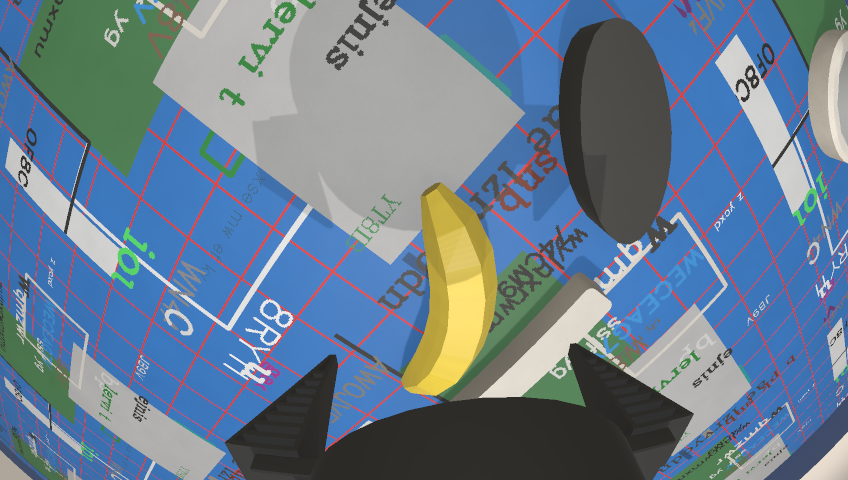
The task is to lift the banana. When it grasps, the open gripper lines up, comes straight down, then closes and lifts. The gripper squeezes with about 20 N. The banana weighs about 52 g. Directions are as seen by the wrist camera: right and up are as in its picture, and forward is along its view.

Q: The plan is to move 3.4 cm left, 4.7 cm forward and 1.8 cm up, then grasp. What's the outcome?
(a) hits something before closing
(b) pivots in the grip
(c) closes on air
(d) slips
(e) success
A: a

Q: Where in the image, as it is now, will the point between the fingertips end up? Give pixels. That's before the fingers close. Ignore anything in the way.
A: (376, 291)
